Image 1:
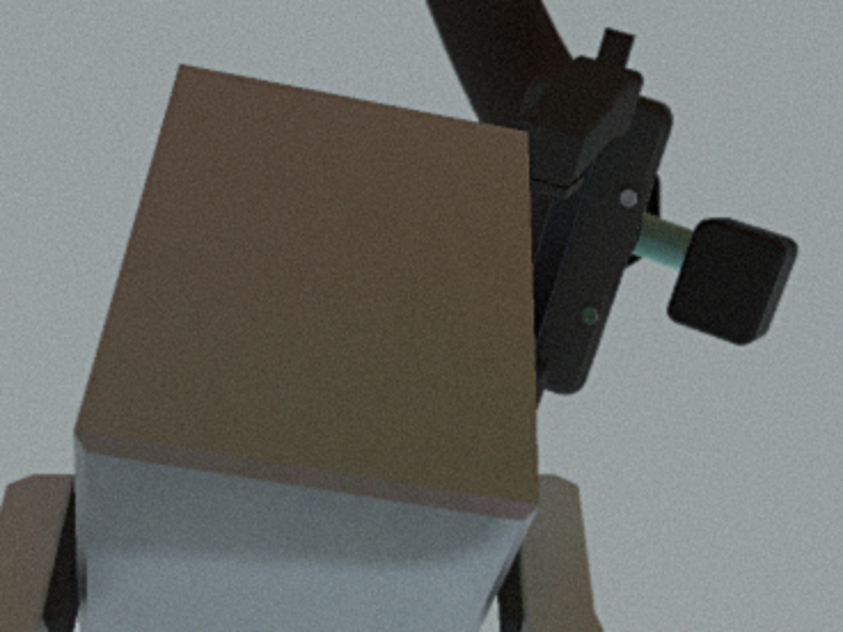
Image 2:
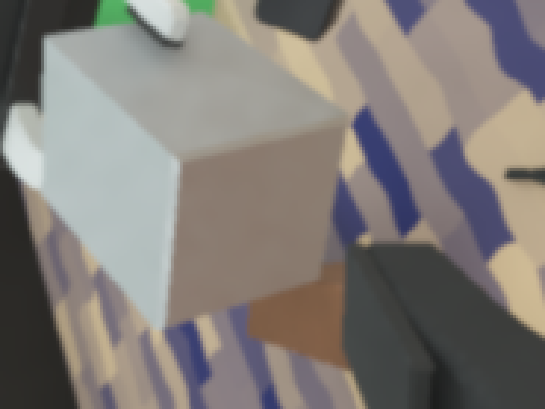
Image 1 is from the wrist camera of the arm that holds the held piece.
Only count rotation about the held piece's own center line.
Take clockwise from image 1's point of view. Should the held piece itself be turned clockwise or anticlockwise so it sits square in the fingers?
Anticlockwise
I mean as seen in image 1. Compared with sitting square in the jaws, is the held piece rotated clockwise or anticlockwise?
Clockwise
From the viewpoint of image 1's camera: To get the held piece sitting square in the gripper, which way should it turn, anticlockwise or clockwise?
Anticlockwise
